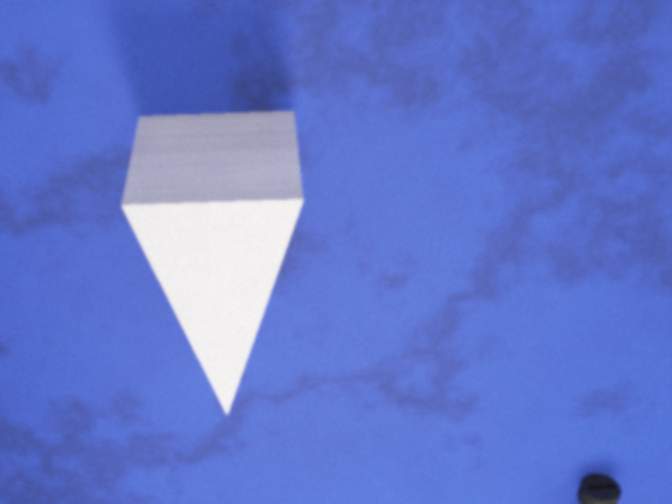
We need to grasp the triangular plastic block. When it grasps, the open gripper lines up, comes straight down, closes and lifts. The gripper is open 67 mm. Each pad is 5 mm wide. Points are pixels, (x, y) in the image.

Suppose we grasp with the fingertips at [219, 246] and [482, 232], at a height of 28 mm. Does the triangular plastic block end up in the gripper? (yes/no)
no
